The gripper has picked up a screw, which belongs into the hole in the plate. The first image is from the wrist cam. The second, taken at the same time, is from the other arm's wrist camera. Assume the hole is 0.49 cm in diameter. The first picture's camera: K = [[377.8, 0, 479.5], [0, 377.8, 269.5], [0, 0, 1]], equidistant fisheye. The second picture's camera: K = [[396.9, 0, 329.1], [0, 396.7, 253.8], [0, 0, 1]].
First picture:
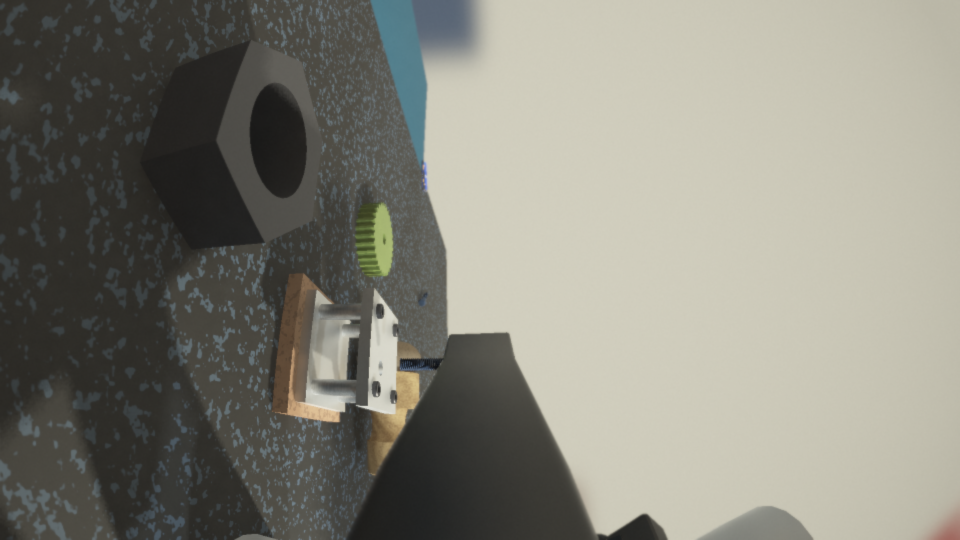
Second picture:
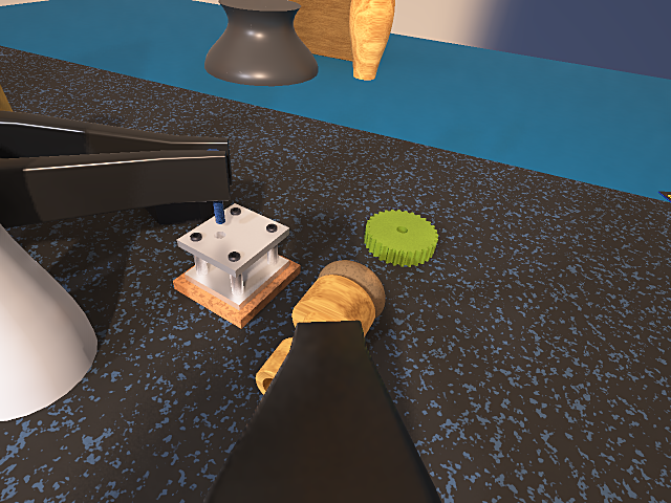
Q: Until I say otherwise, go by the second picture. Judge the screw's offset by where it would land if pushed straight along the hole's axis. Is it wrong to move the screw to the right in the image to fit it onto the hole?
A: Yes
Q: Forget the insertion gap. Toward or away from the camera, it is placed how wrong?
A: Too far away from the camera
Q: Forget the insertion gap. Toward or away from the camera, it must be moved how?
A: Toward the camera
